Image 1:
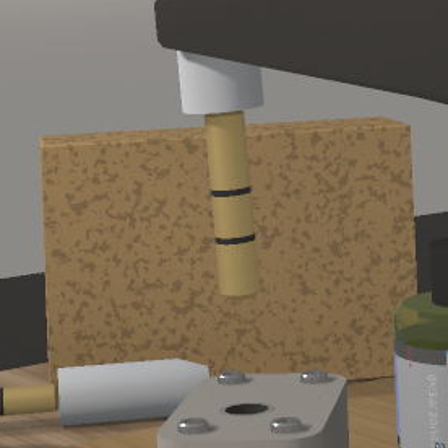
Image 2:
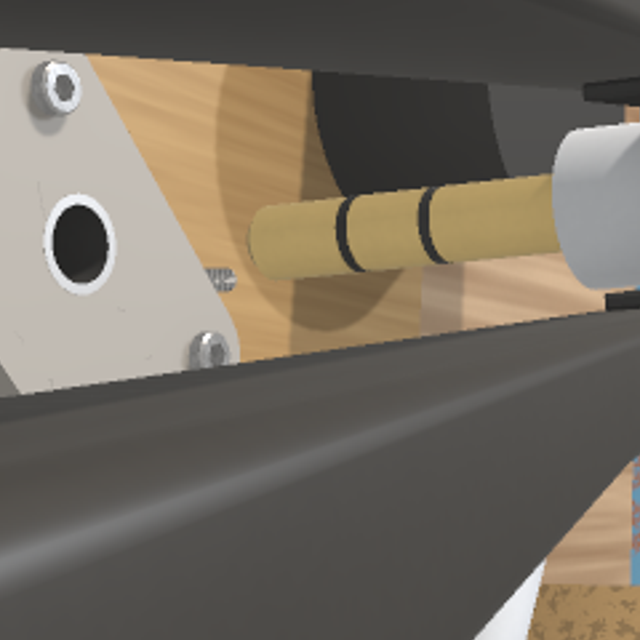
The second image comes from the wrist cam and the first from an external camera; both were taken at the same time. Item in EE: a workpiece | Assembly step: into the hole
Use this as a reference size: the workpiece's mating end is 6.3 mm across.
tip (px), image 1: [240, 297]
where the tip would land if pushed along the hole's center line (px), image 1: [245, 407]
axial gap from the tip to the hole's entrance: 0.0174 m
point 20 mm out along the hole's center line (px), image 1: [241, 281]
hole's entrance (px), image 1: [246, 409]
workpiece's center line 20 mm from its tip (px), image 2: [476, 221]
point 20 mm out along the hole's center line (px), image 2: [283, 237]
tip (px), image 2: [263, 244]
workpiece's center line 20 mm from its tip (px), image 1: [229, 171]
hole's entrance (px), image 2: [80, 244]
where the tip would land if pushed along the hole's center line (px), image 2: [88, 250]
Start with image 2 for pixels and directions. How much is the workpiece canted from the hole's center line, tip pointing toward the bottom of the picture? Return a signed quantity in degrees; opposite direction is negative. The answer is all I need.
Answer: 3.6
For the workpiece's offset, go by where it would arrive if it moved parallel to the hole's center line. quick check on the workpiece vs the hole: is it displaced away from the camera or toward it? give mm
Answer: away from the camera, 0.9 mm
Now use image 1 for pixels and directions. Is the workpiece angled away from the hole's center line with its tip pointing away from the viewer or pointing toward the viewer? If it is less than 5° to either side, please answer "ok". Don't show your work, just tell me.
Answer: ok
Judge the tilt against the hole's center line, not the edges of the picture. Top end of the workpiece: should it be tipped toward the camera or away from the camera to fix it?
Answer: away
